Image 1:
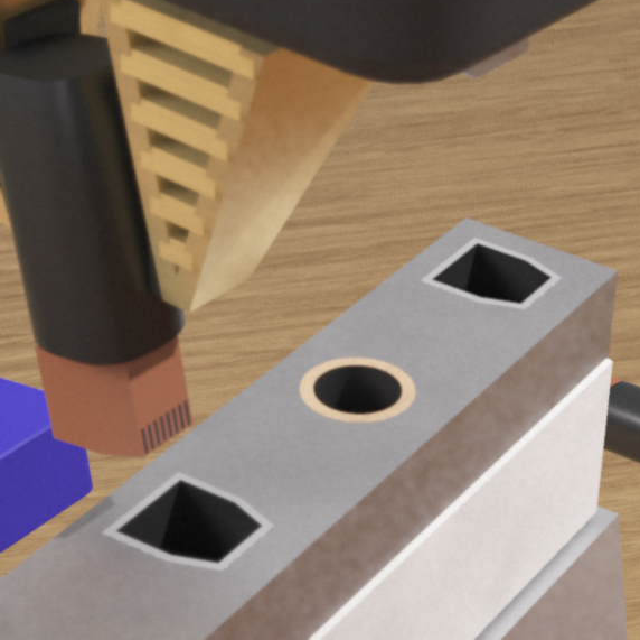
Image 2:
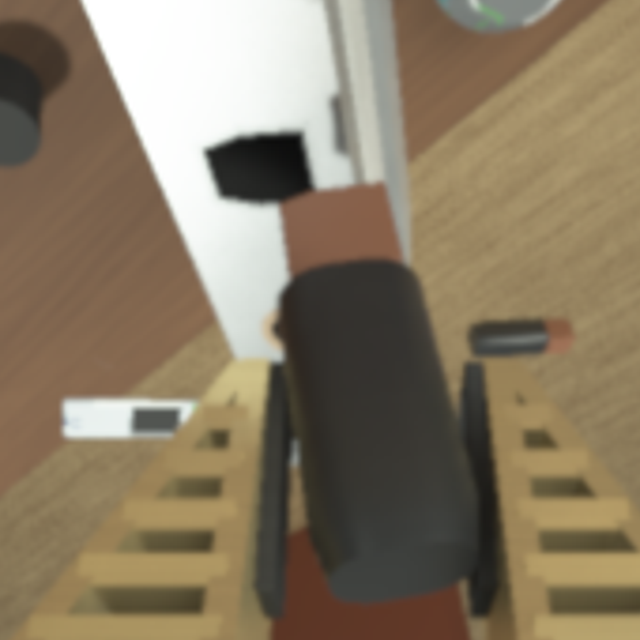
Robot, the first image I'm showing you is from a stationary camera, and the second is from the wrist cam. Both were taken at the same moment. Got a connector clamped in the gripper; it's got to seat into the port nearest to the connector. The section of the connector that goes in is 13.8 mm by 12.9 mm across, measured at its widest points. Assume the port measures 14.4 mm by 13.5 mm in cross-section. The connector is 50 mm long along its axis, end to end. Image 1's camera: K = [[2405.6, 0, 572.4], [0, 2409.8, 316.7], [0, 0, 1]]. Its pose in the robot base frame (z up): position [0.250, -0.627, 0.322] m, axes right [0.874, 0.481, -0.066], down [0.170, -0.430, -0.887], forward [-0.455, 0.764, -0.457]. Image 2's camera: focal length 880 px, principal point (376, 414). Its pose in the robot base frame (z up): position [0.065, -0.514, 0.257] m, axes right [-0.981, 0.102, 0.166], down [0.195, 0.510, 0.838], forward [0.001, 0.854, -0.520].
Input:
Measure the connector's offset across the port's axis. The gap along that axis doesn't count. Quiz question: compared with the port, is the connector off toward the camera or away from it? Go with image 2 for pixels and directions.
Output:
Toward it

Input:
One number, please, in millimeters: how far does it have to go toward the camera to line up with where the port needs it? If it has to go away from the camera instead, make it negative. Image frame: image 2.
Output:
-2 mm

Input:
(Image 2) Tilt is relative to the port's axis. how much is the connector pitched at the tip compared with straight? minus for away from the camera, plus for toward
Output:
-3.1°

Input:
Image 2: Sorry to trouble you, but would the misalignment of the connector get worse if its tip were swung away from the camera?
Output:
Yes

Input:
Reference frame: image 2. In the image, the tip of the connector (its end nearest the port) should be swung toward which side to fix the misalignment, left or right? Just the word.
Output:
right

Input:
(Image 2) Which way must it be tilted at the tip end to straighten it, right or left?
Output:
right

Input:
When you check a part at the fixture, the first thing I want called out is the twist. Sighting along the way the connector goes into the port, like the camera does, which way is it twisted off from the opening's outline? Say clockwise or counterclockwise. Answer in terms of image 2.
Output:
clockwise

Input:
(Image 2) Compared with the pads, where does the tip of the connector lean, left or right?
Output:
Left
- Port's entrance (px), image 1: (194, 524)
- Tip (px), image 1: (129, 429)
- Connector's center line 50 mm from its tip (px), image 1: (58, 59)
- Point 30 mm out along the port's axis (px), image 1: (193, 324)
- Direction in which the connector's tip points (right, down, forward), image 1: [0.08, 0.88, 0.47]
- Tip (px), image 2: (333, 222)
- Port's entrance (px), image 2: (260, 170)
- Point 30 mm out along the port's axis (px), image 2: (243, 347)
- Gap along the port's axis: 10 mm
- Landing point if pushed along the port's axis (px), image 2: (334, 167)
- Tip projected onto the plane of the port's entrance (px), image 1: (130, 494)
